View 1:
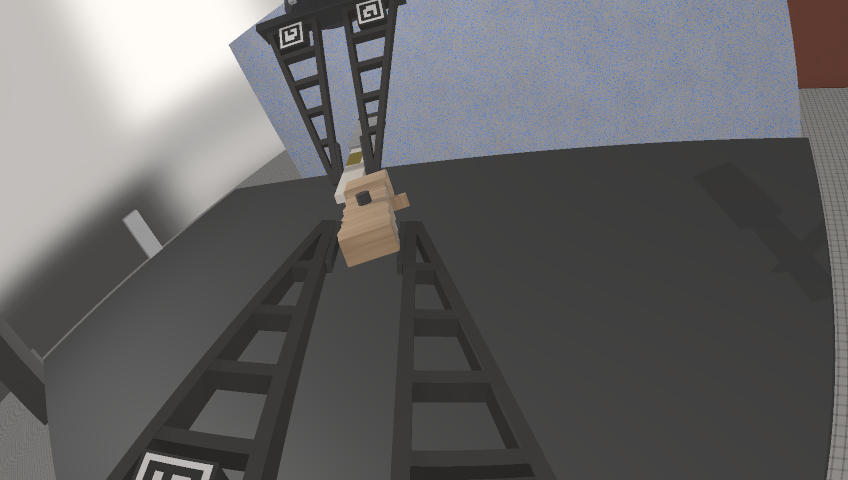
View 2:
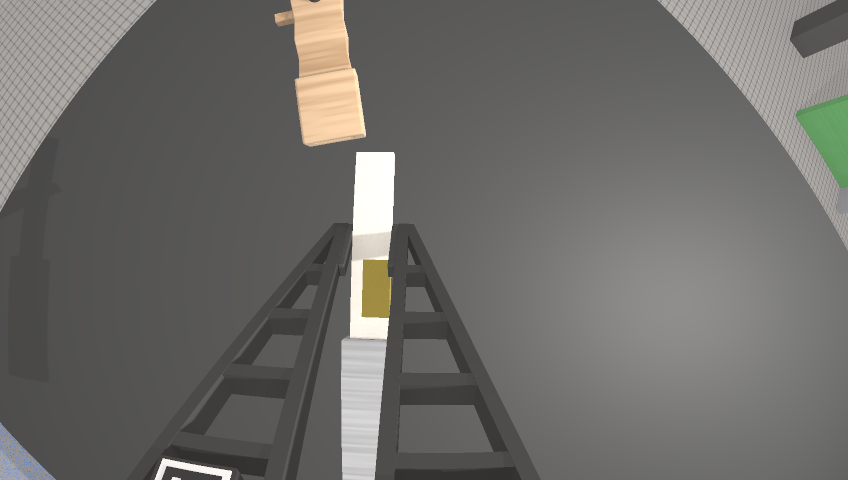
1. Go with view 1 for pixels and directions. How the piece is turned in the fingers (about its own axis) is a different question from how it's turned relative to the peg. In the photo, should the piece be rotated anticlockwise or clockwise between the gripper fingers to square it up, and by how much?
It should be rotated 18° clockwise between the fingers.
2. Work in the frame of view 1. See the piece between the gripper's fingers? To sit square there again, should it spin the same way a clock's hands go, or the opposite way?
It should spin the same way as a clock's hands, by 18°.
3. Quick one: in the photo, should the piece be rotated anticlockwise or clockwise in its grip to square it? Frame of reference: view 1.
It should be rotated clockwise in its grip.
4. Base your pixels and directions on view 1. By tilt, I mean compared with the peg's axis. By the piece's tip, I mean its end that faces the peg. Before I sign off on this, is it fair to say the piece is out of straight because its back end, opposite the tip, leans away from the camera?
No
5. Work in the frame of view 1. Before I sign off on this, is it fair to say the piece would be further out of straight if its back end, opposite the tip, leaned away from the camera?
No
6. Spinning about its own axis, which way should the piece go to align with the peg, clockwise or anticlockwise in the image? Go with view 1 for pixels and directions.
It should go clockwise.
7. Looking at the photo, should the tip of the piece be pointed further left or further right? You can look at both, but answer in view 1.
It should be pointed further right.
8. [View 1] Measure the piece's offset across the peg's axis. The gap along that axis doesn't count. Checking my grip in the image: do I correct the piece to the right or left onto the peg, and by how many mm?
Left, 9 mm
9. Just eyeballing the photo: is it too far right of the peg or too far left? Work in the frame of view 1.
It's too far right.
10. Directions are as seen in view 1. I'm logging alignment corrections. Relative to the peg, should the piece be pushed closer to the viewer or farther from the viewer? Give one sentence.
It should be pushed farther from the viewer.
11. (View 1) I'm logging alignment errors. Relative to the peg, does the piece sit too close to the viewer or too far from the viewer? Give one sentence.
It sits too close to the viewer.
